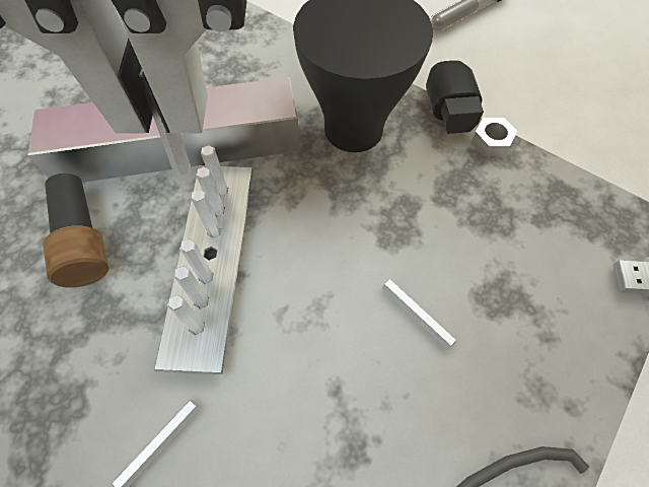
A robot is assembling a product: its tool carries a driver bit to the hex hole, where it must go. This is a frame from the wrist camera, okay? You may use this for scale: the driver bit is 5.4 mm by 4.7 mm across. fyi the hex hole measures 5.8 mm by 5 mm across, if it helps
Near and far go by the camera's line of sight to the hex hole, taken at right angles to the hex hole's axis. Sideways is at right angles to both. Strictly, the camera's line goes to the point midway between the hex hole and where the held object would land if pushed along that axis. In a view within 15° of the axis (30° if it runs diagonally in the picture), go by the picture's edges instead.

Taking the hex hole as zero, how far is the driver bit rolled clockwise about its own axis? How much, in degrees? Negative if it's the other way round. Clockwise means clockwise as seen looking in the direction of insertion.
-3
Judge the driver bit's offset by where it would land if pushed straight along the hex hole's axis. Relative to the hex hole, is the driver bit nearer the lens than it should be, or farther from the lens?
Farther
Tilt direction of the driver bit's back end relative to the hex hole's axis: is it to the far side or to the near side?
Far side
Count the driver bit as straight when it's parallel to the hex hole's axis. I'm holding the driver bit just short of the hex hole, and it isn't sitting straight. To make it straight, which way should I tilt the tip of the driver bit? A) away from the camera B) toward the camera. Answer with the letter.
A
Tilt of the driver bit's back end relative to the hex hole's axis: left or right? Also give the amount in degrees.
5° right
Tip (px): (182, 169)
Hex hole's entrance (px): (210, 253)
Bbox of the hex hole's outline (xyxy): [203, 247, 216, 259]
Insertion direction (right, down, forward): [0.00, 0.46, 0.89]
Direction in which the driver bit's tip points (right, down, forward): [0.00, 0.61, 0.79]
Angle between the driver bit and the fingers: 10°
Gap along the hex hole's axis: 49.1 mm
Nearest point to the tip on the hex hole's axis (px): (173, 182)
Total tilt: 10°
